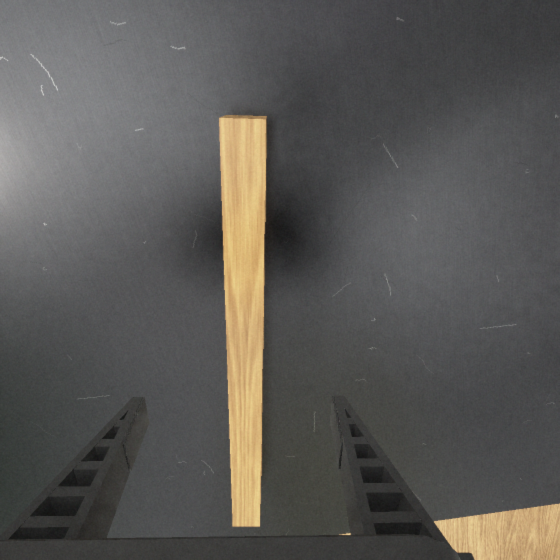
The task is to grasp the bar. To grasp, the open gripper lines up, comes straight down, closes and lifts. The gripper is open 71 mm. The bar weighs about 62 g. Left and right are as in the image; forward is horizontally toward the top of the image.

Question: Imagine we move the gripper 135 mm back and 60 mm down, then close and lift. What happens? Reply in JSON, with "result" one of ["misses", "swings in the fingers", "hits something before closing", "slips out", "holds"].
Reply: {"result": "holds"}
